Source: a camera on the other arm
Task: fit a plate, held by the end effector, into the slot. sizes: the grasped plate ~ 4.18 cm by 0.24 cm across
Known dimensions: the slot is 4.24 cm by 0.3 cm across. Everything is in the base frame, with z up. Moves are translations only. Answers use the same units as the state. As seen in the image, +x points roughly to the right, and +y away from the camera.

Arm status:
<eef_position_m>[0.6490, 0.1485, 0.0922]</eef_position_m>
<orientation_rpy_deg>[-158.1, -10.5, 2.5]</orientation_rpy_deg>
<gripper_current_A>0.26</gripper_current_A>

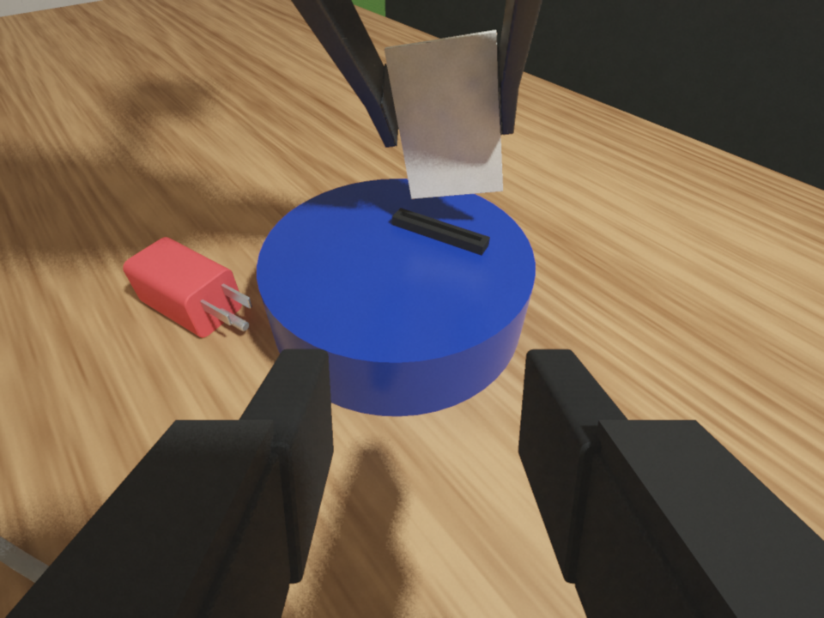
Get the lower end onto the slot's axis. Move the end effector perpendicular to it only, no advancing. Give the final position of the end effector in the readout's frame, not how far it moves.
[0.6427, 0.1429, 0.0922]

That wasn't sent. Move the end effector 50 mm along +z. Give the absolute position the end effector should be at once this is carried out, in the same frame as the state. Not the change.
[0.6490, 0.1485, 0.1422]

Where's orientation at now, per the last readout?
[-158.1, -10.5, 2.5]
